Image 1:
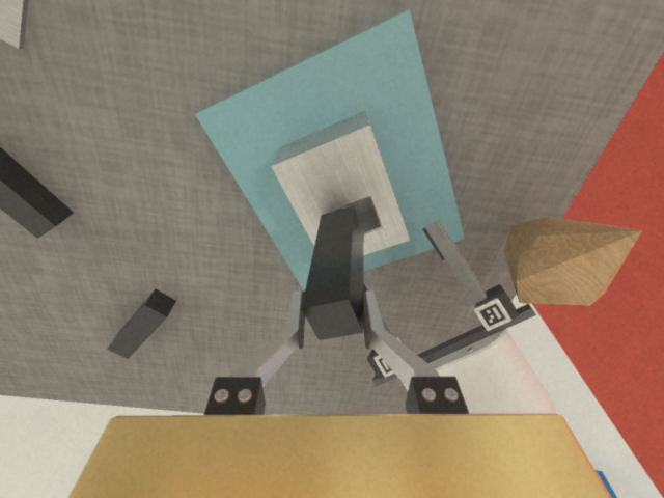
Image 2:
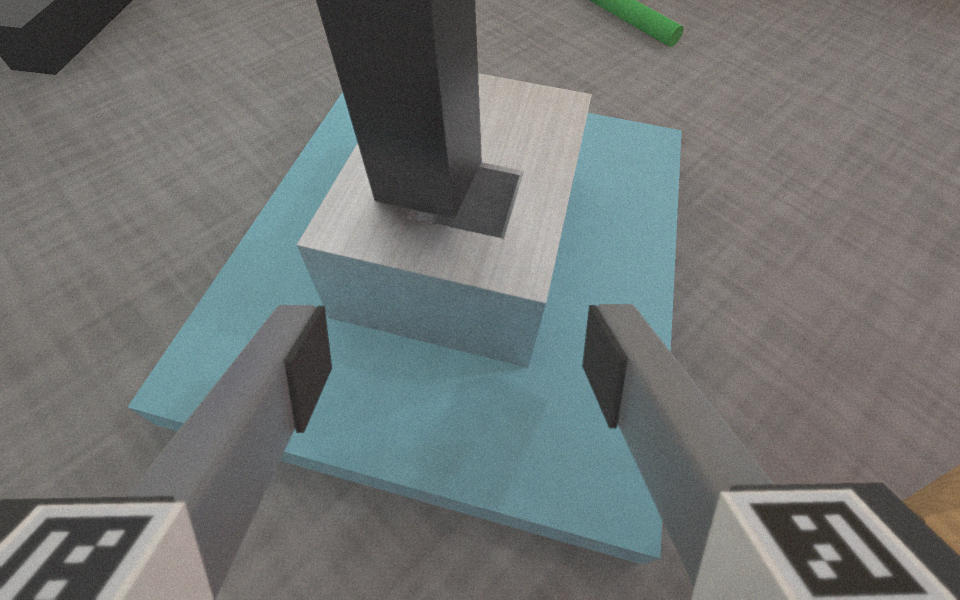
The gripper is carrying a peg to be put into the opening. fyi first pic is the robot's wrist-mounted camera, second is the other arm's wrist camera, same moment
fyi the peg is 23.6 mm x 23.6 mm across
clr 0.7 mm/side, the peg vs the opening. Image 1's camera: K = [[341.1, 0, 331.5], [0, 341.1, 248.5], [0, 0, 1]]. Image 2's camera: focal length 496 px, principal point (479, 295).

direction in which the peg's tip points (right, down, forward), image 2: [0.04, 0.57, 0.82]
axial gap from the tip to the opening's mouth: 1.0 mm
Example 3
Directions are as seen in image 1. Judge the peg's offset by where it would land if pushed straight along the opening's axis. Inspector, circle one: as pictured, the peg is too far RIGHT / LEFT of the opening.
Left
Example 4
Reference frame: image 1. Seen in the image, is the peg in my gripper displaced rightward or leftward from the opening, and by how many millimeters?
Leftward, 11.1 mm
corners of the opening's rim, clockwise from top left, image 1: (334, 210), (369, 197), (381, 227), (348, 239)
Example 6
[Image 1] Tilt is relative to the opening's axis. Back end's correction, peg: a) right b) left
a
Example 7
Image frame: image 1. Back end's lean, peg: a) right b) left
b
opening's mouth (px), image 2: (467, 193)
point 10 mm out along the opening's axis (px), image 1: (359, 226)
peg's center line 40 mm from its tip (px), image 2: (407, 42)
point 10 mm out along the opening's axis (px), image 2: (468, 166)
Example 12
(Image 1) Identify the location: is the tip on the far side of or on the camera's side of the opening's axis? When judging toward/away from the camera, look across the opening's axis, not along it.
far side
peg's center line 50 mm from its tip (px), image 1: (338, 270)
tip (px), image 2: (429, 180)
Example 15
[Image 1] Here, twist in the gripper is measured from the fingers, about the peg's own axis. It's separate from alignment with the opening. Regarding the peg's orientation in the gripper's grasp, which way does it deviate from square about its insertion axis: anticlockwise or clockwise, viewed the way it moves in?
Anticlockwise
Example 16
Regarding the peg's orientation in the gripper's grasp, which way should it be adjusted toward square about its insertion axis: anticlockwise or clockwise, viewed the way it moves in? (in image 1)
Clockwise
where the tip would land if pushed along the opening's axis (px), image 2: (429, 183)
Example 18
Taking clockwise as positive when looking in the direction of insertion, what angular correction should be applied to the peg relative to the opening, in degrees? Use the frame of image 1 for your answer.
-4°
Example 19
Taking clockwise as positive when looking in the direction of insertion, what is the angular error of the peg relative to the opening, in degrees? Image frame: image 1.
4°
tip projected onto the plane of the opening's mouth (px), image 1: (342, 223)
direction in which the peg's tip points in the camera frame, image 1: [0.08, -0.59, 0.81]
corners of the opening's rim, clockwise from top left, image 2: (438, 155), (520, 172), (500, 235), (411, 215)
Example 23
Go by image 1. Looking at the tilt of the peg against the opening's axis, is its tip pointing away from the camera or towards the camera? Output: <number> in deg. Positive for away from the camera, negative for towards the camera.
-1
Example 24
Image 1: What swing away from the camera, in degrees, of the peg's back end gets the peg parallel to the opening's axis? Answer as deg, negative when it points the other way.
-1
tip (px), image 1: (342, 224)
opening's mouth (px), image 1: (358, 219)
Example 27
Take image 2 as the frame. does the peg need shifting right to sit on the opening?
yes
